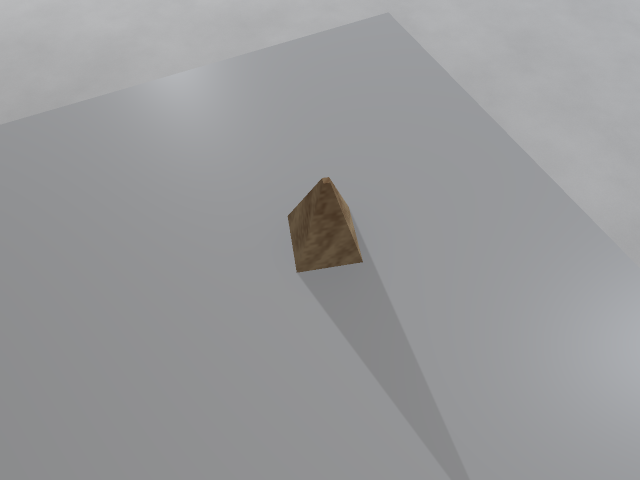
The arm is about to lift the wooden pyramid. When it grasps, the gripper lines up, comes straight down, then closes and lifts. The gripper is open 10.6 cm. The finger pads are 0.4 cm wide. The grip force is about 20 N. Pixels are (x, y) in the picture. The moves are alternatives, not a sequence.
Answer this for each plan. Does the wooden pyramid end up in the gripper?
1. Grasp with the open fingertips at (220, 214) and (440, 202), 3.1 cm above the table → Yes
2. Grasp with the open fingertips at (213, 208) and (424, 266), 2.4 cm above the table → No
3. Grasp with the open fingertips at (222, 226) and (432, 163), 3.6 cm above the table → Yes
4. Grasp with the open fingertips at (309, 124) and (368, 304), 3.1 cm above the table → Yes
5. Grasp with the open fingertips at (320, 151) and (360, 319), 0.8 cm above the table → Yes
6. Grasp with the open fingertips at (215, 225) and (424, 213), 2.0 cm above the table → Yes
